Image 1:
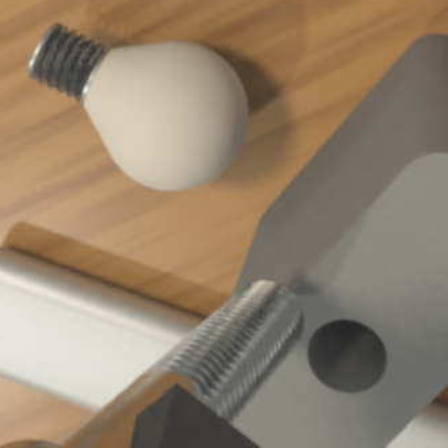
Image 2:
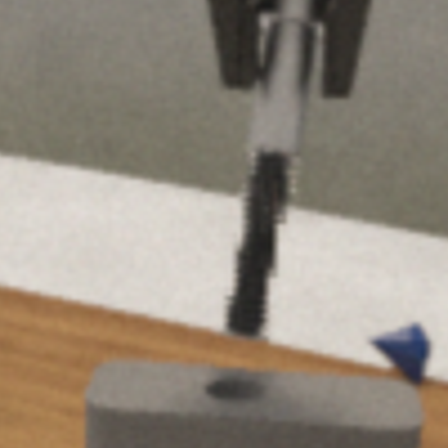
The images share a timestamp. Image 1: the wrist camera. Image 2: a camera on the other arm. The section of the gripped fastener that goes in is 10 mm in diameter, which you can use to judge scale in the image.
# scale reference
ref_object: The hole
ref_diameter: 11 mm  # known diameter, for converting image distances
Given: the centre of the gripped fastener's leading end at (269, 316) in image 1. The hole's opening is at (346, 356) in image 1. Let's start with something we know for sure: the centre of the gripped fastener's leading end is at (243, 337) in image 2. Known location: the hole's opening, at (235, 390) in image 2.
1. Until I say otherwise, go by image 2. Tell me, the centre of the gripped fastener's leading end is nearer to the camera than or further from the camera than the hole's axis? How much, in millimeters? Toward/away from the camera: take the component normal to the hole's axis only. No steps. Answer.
12.8 mm further
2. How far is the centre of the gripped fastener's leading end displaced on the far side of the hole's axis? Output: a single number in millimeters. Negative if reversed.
+12.8
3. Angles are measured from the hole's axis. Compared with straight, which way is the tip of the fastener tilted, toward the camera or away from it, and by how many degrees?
Toward the camera, 15°
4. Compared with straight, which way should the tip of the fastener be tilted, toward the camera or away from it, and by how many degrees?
Away from the camera, 15°
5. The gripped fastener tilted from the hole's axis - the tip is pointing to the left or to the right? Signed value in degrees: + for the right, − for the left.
-6
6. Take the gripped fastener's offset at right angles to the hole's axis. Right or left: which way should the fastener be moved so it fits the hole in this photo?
left
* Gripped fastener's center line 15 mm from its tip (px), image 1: (231, 354)
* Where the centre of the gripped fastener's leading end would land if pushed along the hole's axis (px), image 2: (241, 365)
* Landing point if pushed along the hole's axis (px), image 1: (275, 295)
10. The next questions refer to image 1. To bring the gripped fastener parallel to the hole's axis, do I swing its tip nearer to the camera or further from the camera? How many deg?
12 degrees nearer
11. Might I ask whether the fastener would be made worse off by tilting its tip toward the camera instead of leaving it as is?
No
